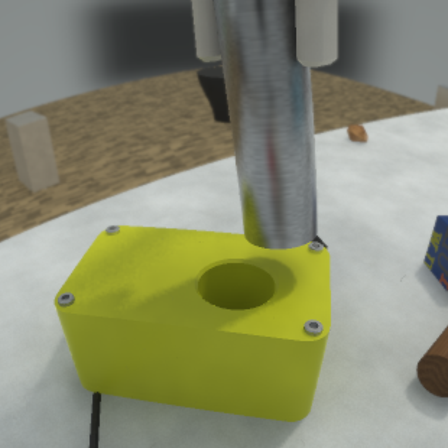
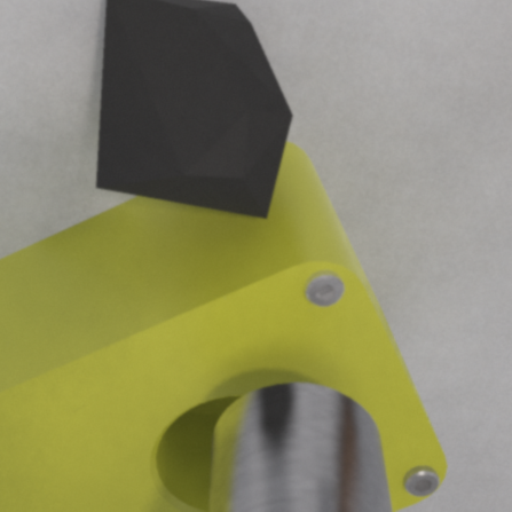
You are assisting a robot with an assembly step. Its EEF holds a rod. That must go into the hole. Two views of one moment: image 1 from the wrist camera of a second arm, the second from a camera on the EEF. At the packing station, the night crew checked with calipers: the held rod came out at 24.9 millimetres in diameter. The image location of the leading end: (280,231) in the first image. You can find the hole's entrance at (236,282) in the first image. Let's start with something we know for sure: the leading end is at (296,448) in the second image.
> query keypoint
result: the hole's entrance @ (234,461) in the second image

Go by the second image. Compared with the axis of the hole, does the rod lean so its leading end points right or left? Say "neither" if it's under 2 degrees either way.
Right

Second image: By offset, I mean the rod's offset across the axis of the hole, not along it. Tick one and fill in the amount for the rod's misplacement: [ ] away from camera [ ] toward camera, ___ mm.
Toward camera, 15 mm

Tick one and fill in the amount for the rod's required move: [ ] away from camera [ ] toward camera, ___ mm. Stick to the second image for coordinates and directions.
Away from camera, 15 mm
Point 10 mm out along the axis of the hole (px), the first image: (237,258)
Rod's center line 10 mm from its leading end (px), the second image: (298,498)
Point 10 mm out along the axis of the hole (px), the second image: (243,506)
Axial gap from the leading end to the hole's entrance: 15 mm
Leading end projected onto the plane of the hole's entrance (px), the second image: (279,383)
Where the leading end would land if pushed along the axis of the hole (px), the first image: (277,266)

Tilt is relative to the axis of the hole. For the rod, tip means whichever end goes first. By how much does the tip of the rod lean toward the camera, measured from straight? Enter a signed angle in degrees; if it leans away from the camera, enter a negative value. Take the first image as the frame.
4.0°

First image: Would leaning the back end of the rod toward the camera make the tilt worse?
No
